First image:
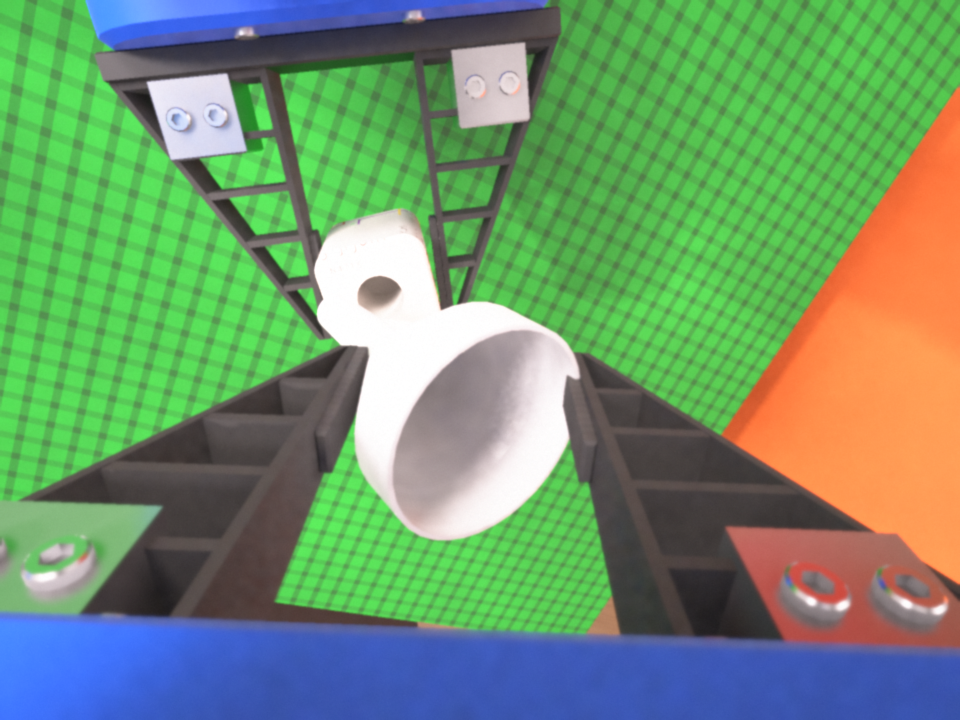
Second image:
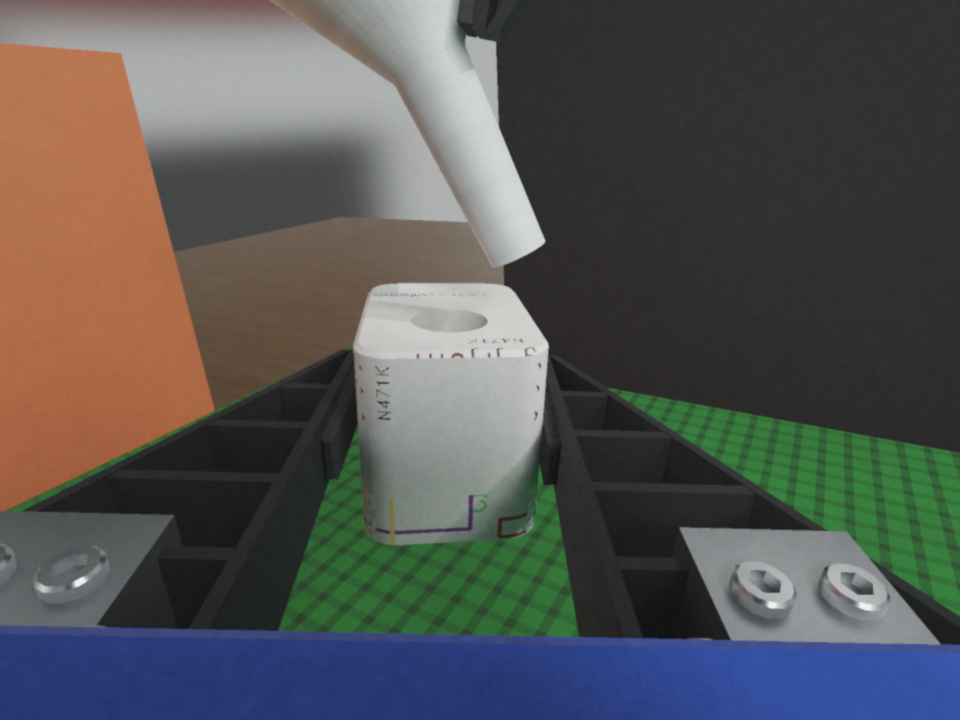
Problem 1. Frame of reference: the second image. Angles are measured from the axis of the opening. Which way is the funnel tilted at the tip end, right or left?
Right
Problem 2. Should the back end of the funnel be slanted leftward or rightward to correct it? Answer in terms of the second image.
It should be slanted rightward.
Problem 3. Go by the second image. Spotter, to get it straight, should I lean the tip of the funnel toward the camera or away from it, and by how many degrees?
Away from the camera, 4°
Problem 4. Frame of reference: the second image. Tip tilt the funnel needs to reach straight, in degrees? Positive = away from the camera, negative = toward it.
+4°
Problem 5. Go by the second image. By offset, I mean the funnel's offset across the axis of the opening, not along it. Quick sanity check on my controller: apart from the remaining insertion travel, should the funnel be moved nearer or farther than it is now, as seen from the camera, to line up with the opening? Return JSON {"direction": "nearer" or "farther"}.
{"direction": "farther"}
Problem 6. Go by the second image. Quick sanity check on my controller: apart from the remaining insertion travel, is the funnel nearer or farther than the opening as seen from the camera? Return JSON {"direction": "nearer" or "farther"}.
{"direction": "nearer"}
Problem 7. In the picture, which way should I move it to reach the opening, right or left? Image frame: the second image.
left
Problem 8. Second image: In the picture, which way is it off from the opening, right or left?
right
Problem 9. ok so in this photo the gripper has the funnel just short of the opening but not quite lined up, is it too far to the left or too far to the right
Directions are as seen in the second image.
too far to the right
